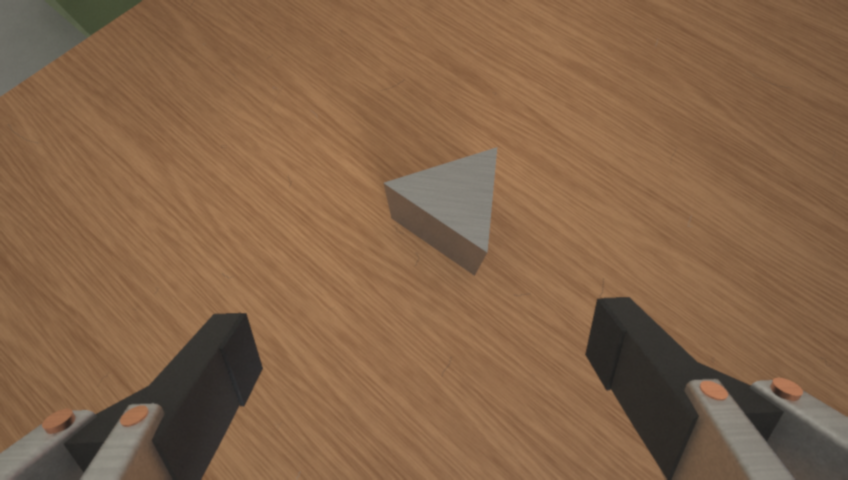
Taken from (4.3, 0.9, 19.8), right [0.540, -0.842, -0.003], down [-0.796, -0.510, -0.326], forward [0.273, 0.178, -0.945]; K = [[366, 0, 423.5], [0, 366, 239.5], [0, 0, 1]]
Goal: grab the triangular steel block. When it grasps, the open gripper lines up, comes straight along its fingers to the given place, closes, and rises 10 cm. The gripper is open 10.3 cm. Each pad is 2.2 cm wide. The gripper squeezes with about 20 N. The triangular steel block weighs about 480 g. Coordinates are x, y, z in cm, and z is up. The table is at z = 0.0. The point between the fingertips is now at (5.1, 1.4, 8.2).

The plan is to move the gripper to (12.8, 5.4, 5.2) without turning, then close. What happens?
It slips out as the fingers close.

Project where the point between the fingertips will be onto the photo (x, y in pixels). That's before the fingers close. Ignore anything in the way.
(441, 148)

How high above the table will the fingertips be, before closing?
5.2 cm
